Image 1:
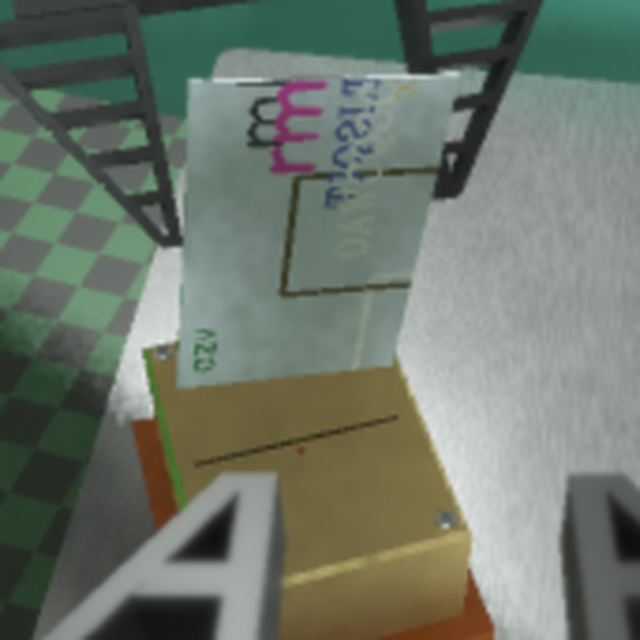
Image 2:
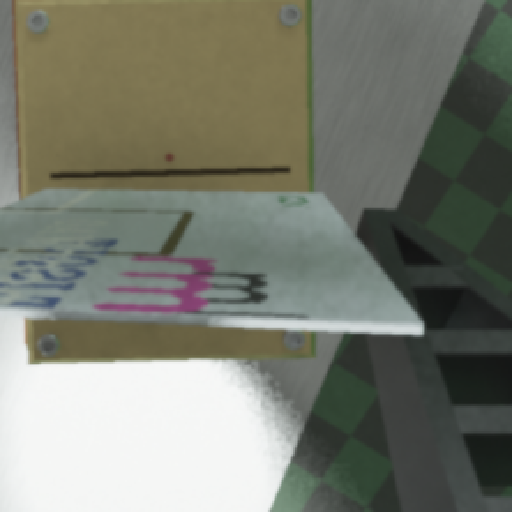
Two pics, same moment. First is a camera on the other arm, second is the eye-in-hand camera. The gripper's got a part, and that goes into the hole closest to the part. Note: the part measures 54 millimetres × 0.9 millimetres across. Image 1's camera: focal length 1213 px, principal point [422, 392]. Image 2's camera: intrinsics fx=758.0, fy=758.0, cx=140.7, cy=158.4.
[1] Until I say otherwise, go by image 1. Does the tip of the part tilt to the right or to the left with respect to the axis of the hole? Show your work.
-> Tip at [287, 375]
50 mm back along its center line: [309, 219]
If it were straight, that would be at [277, 226]
The difference has a component of 32.2 px to the right
At about 4.69 px/mm, that's 32.2 / 4.69 = 6.9 mm
Its back end leans asin(6.9 / 50) = 8° that way, so its tip points to the left
Final answer: left
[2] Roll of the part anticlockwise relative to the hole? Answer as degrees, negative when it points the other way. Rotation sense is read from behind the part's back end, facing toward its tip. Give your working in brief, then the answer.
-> Across its tip, its midline runs from [182, 387] to [386, 365]
Matched to the hole, that would run from [183, 389] to [385, 363]
So it's rolled about 1° clockwise
Final answer: -1
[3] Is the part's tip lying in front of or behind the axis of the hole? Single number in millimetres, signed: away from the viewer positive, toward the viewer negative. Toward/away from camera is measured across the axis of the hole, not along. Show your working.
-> Tip at [287, 375], hole at [297, 440]
Gap along the axis ≈ 24.4 mm
Pushed straight in, it lands at [291, 435]
Its miss has a component of 5.5 px away from the viewer
Scale that way ≈ 3.07 px/mm
Offset = 5.5 / 3.07 = 1.8 mm
Final answer: 1.8
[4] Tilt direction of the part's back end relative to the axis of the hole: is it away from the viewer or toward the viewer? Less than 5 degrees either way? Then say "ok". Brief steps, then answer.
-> Tip at [287, 375]
50 mm back along its center line: [309, 219]
If it were straight, that would be at [277, 226]
The difference has a component of 6.5 px away from the viewer
At about 3.23 px/mm, that's 6.5 / 3.23 = 2.0 mm
Its back end leans asin(2.0 / 50) = 2° that way, so its tip points toward the viewer
Final answer: ok
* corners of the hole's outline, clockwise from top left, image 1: [196, 462], [393, 416], [395, 420], [198, 466]
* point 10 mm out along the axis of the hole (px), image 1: [296, 417]
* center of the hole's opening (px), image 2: [170, 172]
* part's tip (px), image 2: [180, 193]
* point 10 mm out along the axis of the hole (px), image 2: [171, 176]
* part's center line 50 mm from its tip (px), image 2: [145, 238]
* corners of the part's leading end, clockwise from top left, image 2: [53, 188], [315, 193], [315, 197], [53, 193]
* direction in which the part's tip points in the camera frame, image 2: [0.14, -0.07, 0.99]
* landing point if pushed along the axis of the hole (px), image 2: [175, 181]
